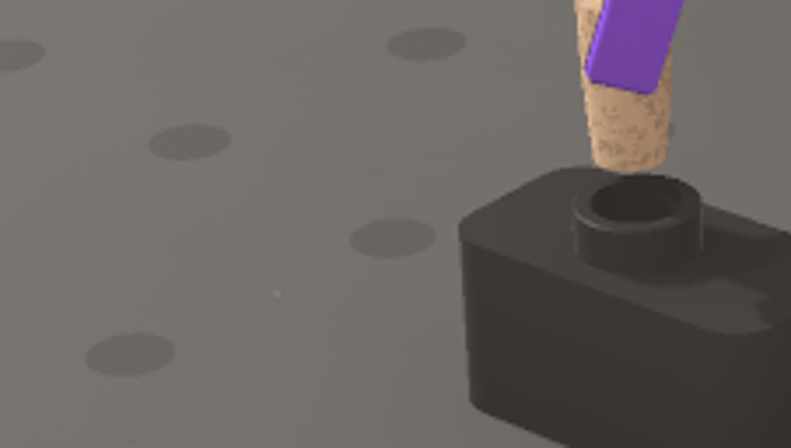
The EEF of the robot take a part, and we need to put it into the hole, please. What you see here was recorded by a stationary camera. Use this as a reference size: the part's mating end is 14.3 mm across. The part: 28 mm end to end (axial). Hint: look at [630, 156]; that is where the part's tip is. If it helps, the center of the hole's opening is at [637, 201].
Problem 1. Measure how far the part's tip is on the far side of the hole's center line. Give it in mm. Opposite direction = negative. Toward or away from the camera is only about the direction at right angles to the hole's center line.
8.2
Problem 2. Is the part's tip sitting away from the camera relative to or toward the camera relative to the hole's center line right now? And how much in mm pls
Away, 8.2 mm
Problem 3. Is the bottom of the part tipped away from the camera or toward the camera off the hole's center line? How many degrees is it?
Toward, 1°
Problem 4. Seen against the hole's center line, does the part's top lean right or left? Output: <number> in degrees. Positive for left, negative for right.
0
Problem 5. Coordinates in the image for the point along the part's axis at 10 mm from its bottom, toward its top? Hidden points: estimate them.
[628, 98]
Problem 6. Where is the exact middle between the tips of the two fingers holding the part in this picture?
[613, 54]
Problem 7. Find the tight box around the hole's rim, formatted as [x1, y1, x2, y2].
[589, 180, 684, 223]
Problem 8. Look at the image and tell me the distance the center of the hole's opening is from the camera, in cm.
65.9 cm
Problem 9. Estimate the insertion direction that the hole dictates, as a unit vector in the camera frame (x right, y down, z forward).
[0.07, 0.87, 0.49]
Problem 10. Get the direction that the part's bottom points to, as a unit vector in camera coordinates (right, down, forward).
[0.07, 0.88, 0.48]
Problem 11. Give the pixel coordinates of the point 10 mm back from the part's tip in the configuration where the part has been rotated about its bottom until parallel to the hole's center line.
[628, 99]
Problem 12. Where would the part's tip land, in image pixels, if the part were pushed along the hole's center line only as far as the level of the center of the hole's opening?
[631, 178]
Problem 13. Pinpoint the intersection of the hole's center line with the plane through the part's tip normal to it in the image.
[636, 178]
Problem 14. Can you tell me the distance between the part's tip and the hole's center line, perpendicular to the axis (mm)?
8.2 mm
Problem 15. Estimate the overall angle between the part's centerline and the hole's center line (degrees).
1°
